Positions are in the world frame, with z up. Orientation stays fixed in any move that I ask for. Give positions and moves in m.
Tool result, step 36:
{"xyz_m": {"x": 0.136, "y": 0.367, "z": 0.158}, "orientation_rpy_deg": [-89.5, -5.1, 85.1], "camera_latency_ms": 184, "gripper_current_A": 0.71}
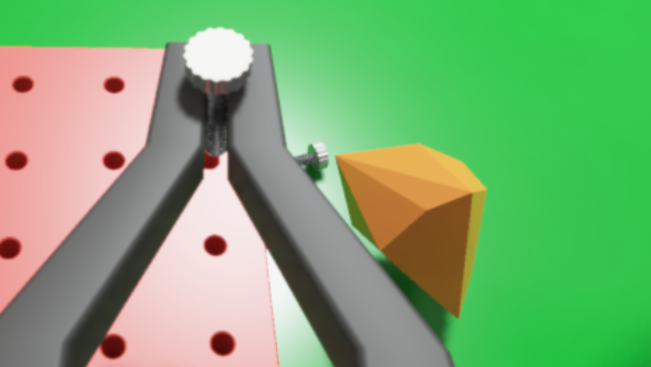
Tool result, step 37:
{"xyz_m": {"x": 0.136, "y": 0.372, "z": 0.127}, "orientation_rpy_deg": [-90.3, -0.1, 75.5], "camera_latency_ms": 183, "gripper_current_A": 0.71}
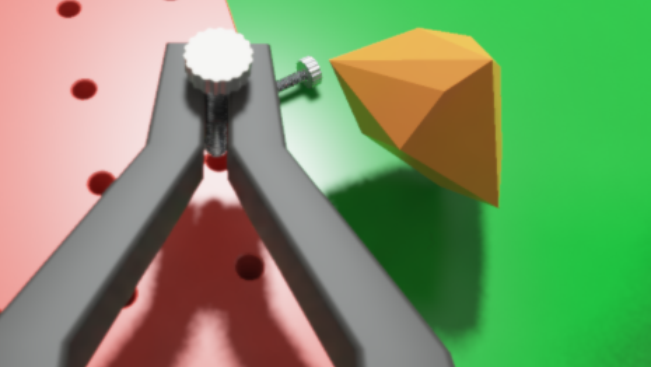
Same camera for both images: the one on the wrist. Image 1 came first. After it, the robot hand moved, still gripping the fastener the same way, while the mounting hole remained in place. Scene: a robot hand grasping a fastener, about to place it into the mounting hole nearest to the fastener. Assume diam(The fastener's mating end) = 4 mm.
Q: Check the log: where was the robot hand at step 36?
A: {"x": 0.136, "y": 0.367, "z": 0.158}

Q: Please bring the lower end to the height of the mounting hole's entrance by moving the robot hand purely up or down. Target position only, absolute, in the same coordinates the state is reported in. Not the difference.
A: {"x": 0.136, "y": 0.372, "z": 0.118}
